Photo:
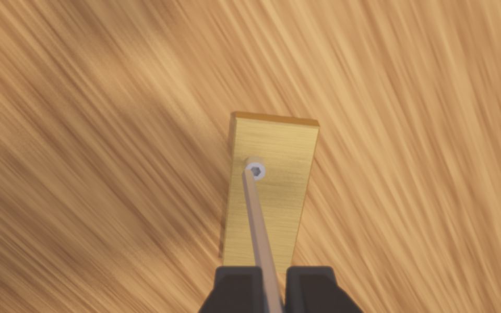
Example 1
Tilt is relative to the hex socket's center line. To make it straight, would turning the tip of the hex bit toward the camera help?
Yes

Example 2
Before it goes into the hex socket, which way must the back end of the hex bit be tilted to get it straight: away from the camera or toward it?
The back end must be tilted 5° away from the camera.

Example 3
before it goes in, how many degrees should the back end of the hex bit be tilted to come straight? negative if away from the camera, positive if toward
-5°

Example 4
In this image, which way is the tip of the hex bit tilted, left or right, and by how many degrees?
Left, 6 degrees

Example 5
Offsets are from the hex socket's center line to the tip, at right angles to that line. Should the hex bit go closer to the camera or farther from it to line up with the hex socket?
Farther

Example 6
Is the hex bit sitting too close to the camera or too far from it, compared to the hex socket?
Too close

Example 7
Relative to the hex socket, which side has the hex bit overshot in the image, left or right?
Left
